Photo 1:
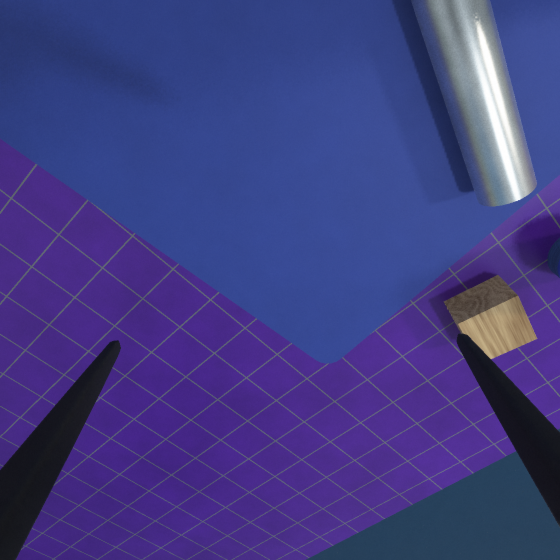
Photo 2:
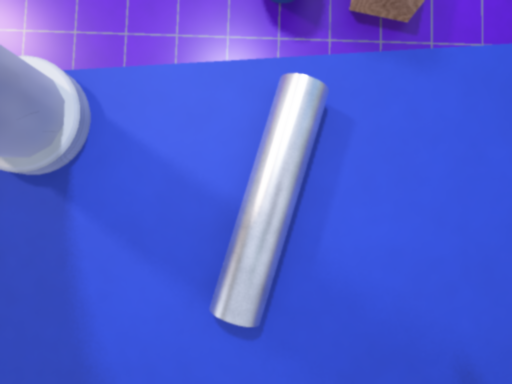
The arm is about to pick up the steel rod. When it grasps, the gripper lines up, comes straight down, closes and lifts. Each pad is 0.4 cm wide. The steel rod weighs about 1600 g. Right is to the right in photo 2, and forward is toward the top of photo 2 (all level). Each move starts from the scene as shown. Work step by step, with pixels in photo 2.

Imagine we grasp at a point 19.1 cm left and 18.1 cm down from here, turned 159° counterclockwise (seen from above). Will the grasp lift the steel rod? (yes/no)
Open fingertips: [154, 180] and [214, 312]
Their height above the table: 2.6 cm
Way in: a finger hits the steel rod at [216, 316].
Answer: no

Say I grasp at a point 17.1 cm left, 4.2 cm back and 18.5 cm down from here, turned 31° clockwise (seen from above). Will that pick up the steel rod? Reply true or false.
Open fingertips: [194, 233] and [231, 375]
Their height above the table: 2.2 cm
Way in: clear.
The fingers overlap it by 1.0 cm from their tips.
They meet a corner or a slope.
That's too steep for friction to hold.
Answer: false
